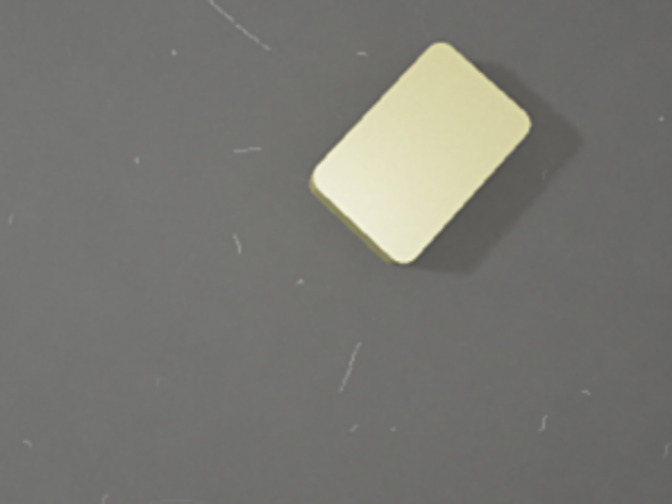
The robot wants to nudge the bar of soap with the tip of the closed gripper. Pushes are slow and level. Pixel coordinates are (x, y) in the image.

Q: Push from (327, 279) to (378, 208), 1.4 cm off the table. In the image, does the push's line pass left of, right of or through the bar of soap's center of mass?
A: Through it

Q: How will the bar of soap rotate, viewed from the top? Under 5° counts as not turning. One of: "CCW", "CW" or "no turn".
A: no turn
